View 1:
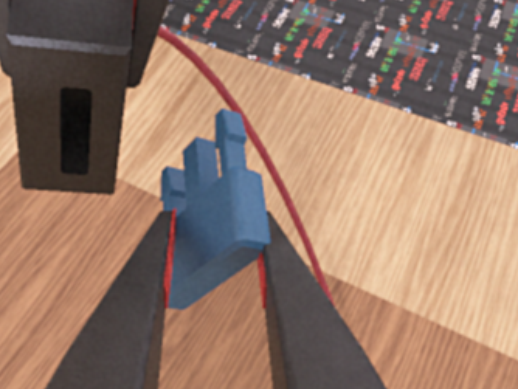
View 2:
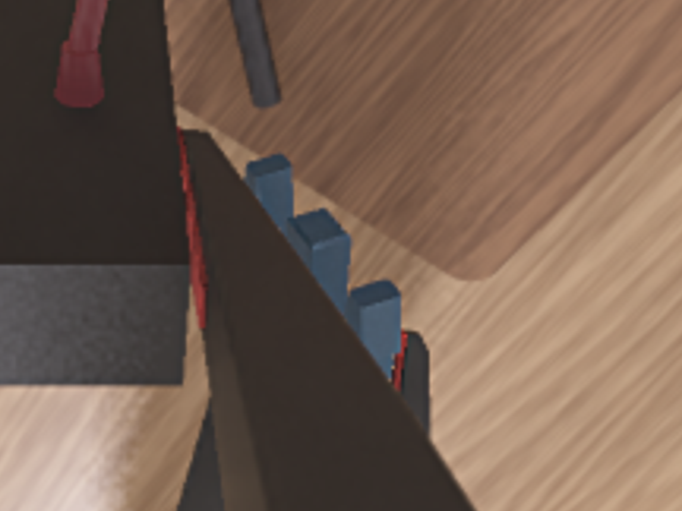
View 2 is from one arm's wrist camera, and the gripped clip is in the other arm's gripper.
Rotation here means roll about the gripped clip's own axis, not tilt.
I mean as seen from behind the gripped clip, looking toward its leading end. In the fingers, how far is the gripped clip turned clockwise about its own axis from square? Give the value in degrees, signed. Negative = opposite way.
+31
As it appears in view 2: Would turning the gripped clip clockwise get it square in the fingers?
Yes
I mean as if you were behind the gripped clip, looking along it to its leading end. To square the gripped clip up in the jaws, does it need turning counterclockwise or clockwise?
Counterclockwise
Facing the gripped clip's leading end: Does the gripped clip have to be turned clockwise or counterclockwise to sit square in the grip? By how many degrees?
31 degrees clockwise
